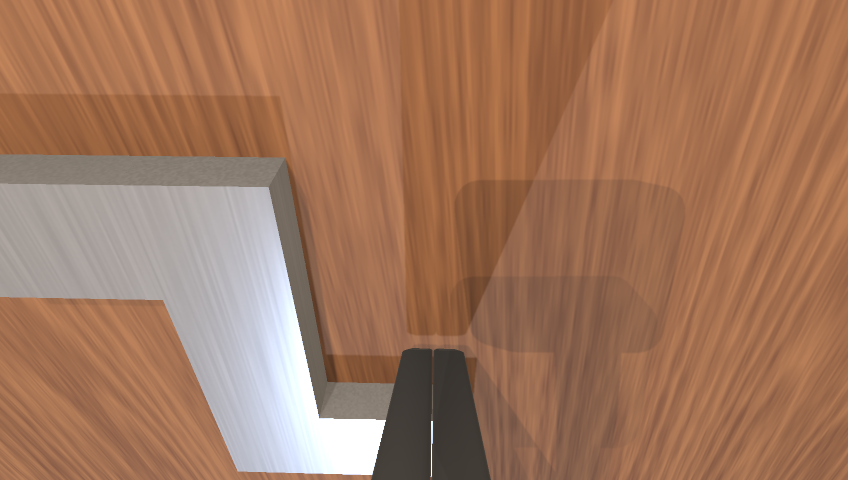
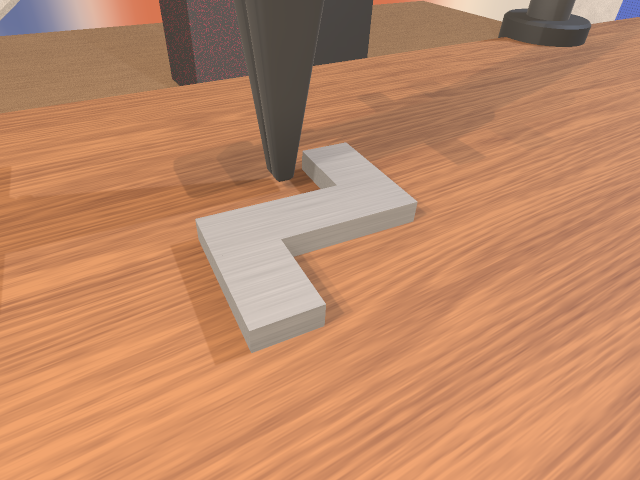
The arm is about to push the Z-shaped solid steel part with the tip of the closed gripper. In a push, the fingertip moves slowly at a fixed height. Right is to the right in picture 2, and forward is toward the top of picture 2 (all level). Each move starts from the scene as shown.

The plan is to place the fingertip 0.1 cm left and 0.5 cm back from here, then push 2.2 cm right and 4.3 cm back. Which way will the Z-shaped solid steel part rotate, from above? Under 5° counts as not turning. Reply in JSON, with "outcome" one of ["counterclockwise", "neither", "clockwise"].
{"outcome": "neither"}

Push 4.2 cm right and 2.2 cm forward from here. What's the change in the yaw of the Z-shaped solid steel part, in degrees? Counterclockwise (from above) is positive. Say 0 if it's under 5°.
-25

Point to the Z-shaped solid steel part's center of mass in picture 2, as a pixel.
(311, 220)

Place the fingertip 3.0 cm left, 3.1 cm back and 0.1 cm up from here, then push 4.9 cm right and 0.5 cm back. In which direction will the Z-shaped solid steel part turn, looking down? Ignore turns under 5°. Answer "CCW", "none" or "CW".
CCW

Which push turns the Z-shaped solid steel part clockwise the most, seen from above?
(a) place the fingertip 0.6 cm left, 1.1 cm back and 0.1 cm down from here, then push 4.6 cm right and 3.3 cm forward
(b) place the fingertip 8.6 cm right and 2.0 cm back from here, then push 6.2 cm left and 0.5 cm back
(a)

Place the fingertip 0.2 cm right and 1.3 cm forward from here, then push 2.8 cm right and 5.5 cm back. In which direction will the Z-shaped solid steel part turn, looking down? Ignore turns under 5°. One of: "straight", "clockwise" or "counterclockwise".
clockwise
